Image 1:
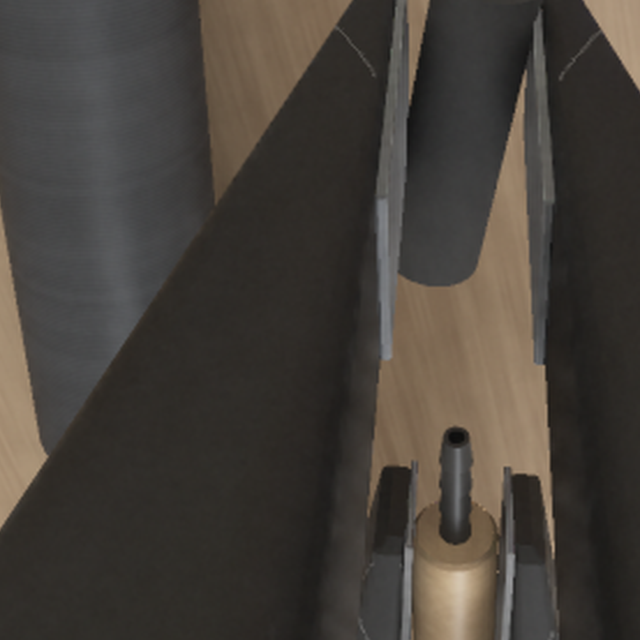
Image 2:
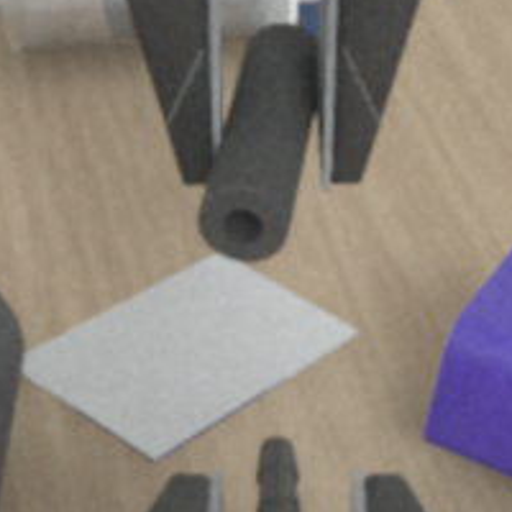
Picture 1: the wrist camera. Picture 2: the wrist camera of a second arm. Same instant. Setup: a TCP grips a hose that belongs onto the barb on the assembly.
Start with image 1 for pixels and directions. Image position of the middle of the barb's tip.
(456, 437)
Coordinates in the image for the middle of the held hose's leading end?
(430, 254)
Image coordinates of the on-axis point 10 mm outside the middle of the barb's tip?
(457, 376)
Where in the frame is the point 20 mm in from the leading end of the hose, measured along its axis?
(463, 101)
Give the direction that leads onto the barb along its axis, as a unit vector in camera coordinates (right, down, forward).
[0.01, 0.86, 0.51]
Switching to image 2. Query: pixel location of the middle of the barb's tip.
(276, 448)
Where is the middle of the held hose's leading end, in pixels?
(242, 226)
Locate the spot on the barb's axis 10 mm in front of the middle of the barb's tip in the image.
(274, 378)
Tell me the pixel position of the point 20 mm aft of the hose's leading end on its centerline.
(268, 124)
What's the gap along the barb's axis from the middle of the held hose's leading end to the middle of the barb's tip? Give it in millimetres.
31 mm
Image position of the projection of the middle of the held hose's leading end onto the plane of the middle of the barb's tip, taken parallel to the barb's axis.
(245, 424)
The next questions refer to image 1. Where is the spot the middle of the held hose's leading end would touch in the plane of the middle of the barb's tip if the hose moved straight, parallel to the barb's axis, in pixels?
(430, 457)
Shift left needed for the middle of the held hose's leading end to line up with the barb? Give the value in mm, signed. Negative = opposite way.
-3
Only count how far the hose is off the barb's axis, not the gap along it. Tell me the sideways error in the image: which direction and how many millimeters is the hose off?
Left, 3 mm
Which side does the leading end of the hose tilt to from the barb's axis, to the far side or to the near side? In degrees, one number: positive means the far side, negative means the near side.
1
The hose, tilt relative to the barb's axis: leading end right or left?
Left
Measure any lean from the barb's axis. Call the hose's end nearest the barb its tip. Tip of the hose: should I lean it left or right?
Right.
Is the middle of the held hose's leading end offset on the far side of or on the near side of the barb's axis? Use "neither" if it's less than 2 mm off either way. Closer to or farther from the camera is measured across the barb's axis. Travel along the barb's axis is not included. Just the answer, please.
Near side
